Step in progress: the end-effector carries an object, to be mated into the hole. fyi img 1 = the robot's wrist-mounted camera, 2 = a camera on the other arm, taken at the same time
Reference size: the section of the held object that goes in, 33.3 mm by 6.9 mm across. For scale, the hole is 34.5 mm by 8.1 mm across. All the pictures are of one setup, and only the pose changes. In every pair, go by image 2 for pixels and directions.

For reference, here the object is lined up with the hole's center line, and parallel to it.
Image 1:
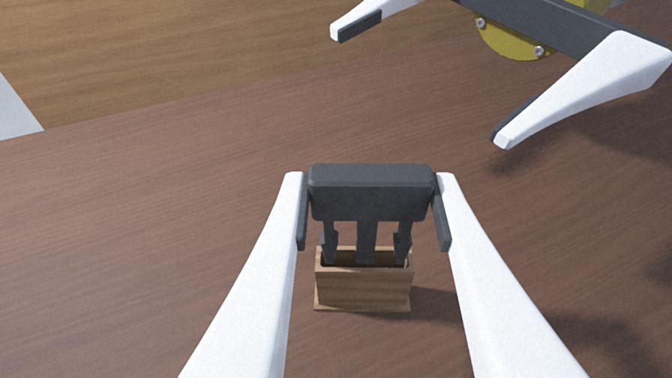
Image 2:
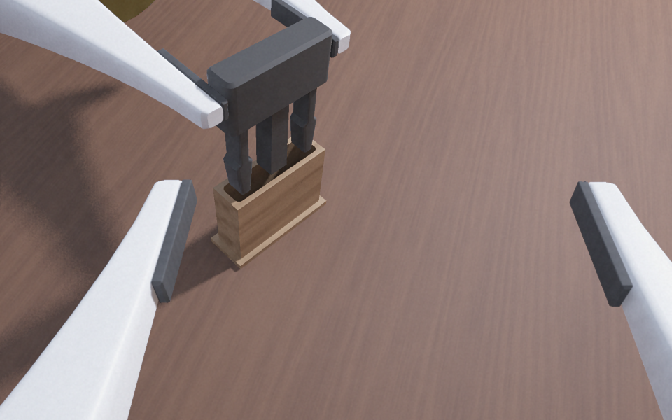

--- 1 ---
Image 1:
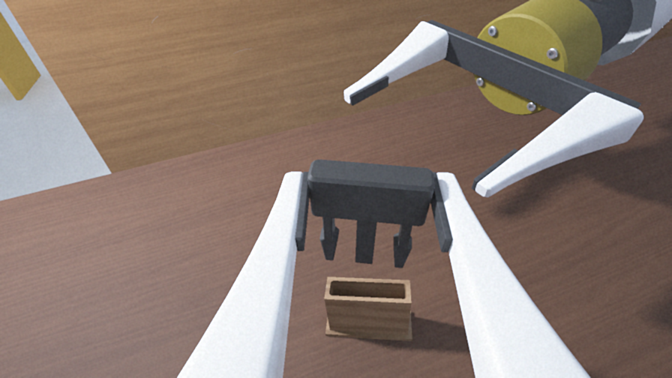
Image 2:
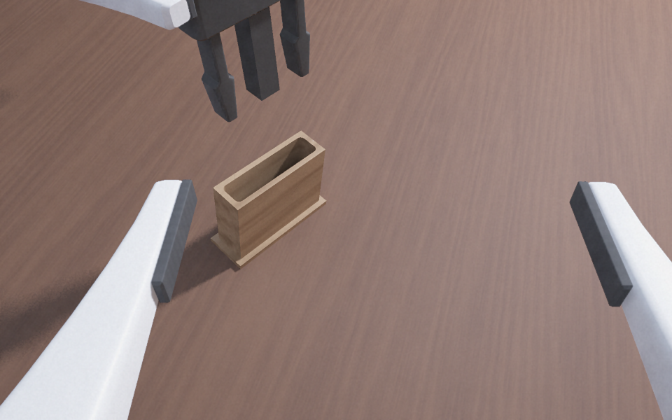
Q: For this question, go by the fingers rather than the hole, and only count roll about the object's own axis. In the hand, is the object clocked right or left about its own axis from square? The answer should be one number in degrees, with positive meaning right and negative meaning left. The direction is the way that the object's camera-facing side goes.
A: -7
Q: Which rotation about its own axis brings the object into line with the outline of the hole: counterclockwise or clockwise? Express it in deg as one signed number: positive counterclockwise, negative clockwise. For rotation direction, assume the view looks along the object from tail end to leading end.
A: 2
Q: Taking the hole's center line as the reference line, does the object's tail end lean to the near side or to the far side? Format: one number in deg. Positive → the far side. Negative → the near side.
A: 1
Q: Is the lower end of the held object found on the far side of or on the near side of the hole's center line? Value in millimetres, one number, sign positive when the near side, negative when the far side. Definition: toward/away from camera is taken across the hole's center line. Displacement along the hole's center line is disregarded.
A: -3.6
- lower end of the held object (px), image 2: (263,91)
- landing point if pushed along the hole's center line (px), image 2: (263,159)

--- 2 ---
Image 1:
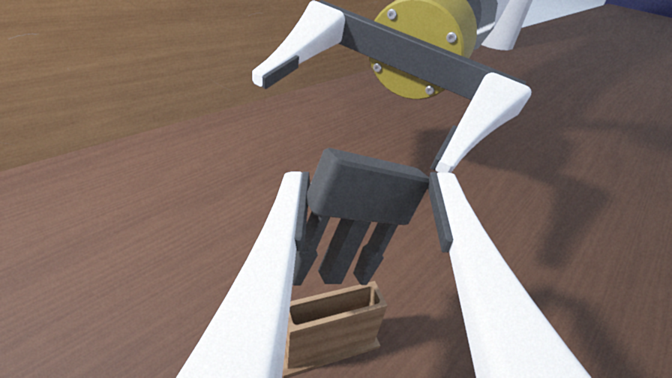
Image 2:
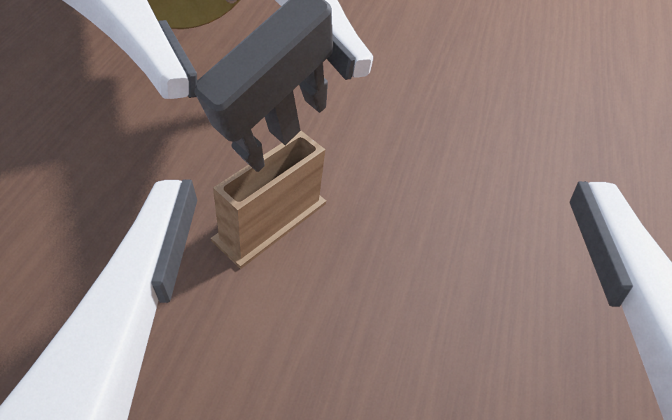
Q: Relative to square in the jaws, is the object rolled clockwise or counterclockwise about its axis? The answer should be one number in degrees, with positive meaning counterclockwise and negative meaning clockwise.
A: 26
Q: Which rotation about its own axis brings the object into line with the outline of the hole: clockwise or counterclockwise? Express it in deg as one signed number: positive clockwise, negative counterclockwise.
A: 1
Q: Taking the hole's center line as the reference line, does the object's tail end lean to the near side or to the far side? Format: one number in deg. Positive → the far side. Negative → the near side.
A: -20
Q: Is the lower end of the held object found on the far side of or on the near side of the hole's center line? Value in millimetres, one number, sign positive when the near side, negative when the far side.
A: -1.4
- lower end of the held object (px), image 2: (285,131)
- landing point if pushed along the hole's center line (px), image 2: (283,164)
